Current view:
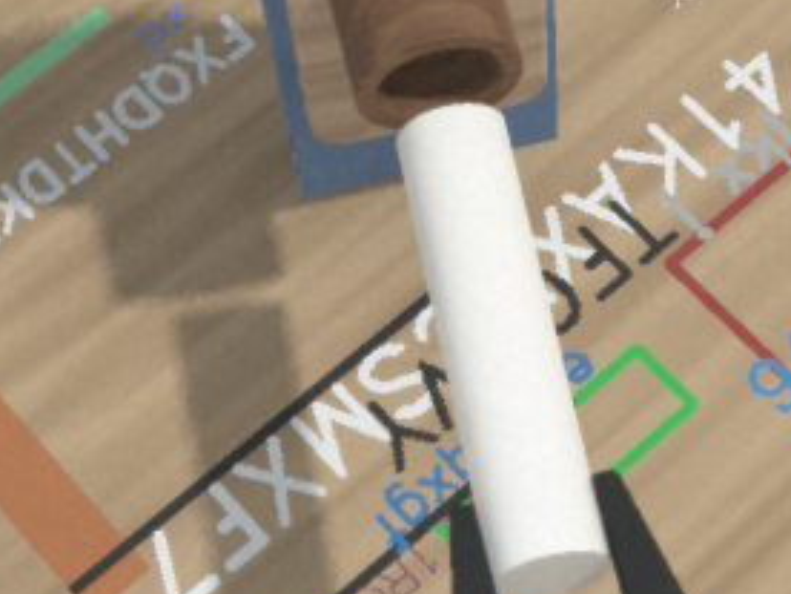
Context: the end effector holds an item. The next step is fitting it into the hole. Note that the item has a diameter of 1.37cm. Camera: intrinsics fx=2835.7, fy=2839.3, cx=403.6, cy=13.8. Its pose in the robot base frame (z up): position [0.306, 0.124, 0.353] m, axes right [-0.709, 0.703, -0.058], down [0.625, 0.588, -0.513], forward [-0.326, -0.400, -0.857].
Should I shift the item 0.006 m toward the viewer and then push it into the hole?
Yes. It's already straight, so go ahead.
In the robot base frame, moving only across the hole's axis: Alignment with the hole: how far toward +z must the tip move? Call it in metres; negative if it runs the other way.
+0.006
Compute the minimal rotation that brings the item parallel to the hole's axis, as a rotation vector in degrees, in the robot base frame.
[-1, 0, 2]
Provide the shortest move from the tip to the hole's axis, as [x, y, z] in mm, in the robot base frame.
[0.2, -0.1, 5.5]
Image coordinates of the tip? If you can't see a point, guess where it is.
(450, 133)
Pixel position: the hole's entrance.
(439, 84)
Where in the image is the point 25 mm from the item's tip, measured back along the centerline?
(492, 313)
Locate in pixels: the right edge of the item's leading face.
(504, 120)
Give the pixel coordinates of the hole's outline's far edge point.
(447, 113)
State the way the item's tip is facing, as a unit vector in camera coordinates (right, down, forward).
[-0.19, -0.83, 0.52]
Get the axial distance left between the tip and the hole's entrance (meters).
0.004
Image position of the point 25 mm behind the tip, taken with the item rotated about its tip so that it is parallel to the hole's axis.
(499, 312)
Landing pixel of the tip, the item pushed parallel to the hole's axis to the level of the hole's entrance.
(443, 106)
